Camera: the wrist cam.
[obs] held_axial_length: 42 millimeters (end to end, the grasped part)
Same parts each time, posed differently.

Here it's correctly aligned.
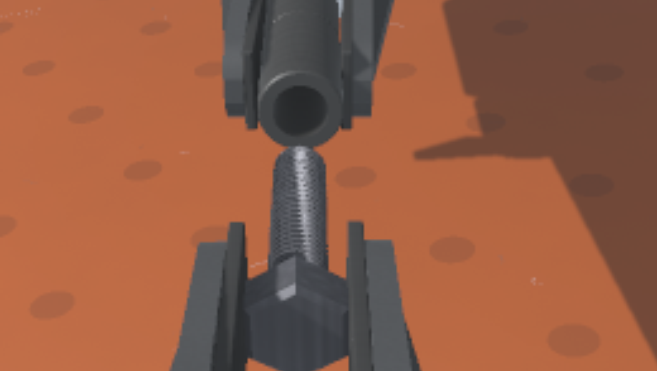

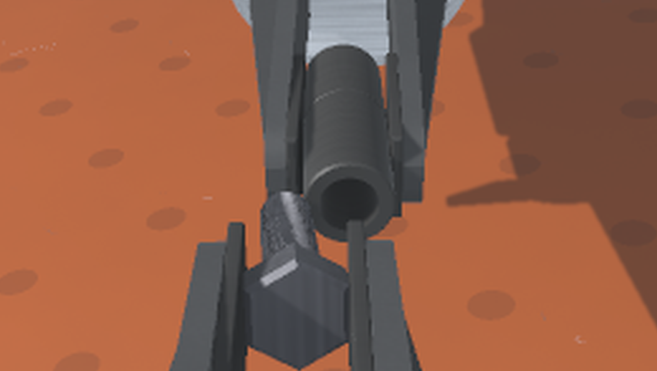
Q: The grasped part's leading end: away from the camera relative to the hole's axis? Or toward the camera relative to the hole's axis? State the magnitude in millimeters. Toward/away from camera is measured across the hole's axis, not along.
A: away, 1.2 mm
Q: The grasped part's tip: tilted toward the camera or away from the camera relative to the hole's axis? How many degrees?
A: away, 14°
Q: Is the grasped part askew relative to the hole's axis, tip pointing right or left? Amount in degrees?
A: left, 3°
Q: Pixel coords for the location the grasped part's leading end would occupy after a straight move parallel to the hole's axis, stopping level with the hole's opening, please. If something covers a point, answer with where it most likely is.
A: (285, 212)

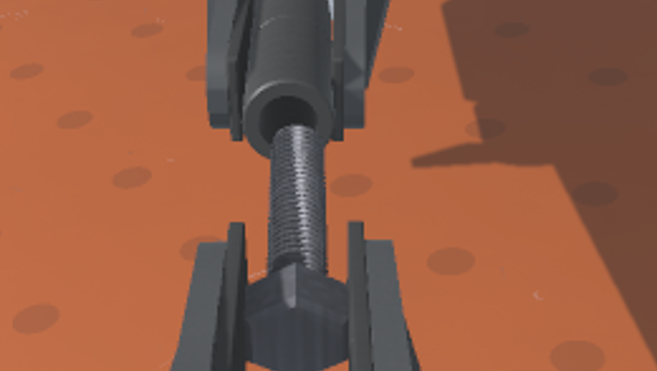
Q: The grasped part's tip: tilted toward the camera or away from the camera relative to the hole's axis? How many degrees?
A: toward, 7°
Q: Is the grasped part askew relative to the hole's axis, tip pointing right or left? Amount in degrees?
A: left, 1°
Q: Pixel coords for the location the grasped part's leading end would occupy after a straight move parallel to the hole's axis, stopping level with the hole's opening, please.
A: (298, 123)

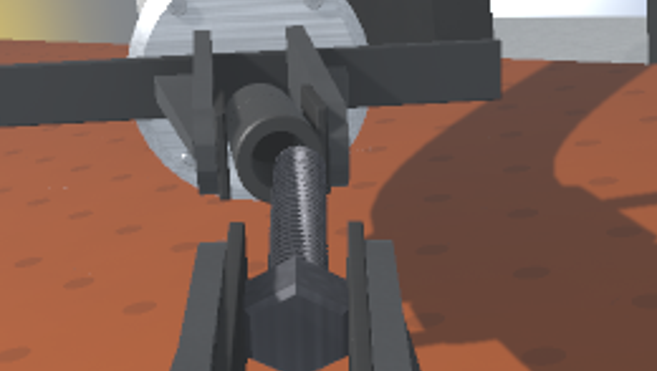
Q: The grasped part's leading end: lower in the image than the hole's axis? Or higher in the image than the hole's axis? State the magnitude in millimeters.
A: higher, 0.1 mm
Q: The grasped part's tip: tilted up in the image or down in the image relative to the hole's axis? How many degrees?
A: up, 18°
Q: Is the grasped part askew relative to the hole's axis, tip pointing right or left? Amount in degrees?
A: right, 6°
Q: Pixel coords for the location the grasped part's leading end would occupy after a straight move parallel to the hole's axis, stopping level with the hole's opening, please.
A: (294, 159)

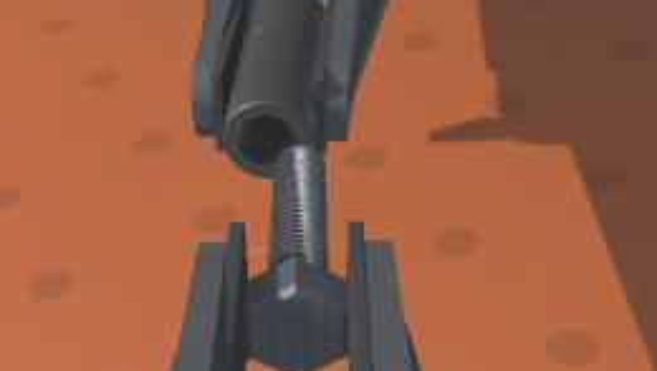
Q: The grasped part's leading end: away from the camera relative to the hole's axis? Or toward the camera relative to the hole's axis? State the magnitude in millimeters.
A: toward, 2.1 mm
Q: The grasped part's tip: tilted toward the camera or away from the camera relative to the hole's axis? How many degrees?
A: away, 4°
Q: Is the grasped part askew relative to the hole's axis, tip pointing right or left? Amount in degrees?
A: left, 3°
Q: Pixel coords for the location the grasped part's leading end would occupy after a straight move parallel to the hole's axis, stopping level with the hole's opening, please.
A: (303, 135)

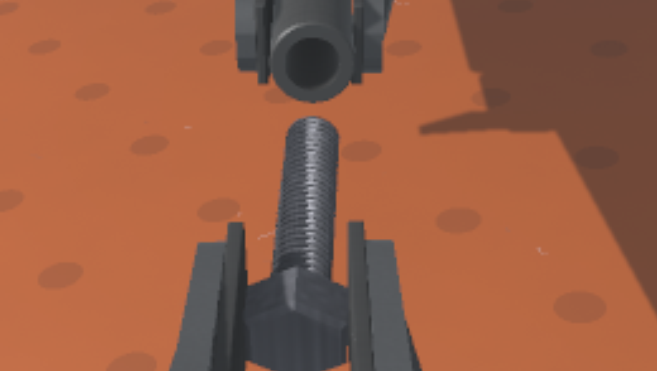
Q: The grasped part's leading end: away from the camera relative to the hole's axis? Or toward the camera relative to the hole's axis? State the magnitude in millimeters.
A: away, 0.3 mm
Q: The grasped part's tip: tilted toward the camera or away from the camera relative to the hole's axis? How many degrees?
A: toward, 10°
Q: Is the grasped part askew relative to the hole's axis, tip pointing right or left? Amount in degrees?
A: right, 3°
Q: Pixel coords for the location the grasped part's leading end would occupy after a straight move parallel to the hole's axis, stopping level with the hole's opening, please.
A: (312, 66)

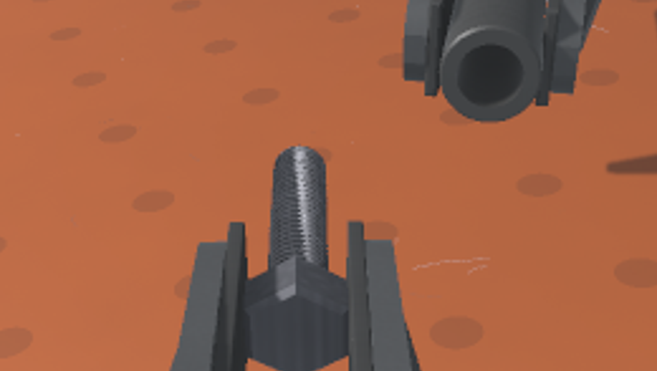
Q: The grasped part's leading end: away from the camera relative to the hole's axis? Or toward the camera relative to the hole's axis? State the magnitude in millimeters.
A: away, 21.7 mm
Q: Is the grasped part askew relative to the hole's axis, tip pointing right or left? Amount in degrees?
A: left, 10°
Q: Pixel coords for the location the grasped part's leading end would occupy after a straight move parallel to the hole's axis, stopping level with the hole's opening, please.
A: (300, 165)

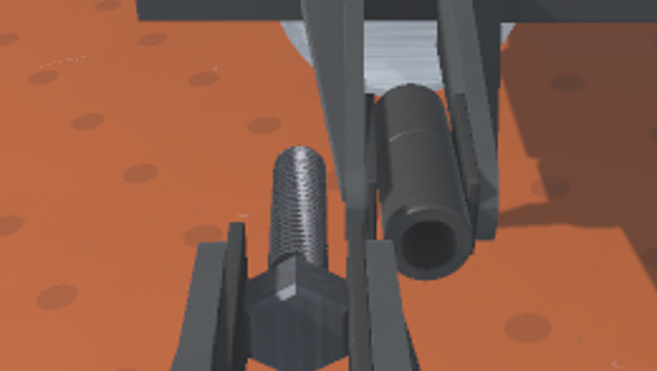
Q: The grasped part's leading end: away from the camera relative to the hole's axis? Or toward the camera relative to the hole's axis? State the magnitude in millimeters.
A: toward, 16.2 mm
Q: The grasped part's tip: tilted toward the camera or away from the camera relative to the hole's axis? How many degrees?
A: 0°
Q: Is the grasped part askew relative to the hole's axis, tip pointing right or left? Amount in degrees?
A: 0°
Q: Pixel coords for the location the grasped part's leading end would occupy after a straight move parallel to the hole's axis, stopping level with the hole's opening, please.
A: (299, 164)
